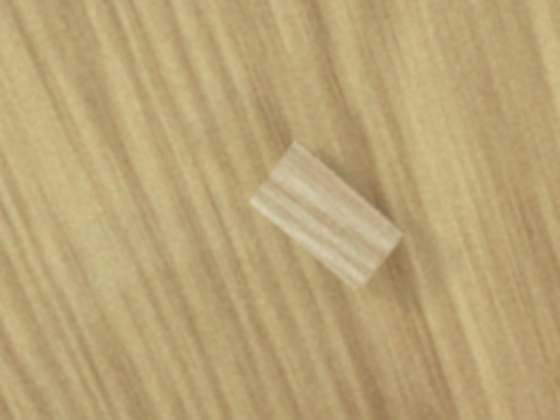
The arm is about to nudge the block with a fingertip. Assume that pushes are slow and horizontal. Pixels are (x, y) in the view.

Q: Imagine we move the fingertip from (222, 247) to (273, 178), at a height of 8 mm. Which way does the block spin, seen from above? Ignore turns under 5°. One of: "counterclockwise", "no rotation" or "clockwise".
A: clockwise
